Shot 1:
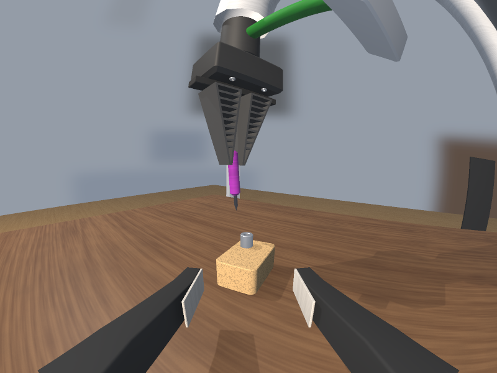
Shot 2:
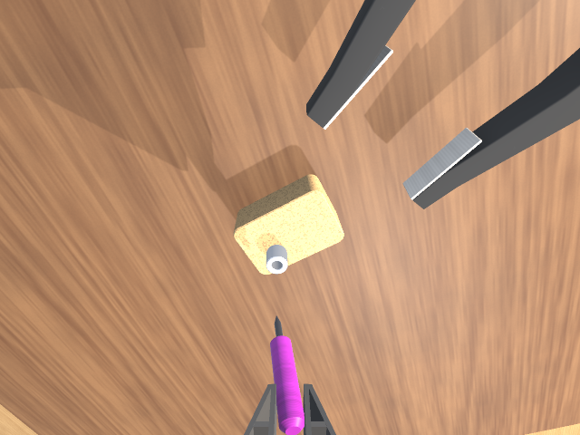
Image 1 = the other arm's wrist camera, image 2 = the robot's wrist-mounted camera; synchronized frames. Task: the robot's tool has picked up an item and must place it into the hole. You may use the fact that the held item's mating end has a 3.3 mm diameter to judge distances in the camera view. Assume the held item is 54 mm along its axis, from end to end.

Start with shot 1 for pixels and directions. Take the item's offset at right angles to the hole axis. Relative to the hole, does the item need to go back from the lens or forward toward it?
Forward toward the lens, 14 mm.

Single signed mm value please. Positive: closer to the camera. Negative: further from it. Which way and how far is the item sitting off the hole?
-14

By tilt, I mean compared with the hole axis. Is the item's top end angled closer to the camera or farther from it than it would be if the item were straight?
It's angled closer to the camera.

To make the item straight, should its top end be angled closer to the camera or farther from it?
It should be angled farther from the camera.

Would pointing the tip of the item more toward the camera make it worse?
No

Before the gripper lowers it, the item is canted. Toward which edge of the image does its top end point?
Left

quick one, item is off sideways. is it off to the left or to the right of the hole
to the left

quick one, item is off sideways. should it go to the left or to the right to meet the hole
to the right

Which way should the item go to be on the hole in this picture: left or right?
right
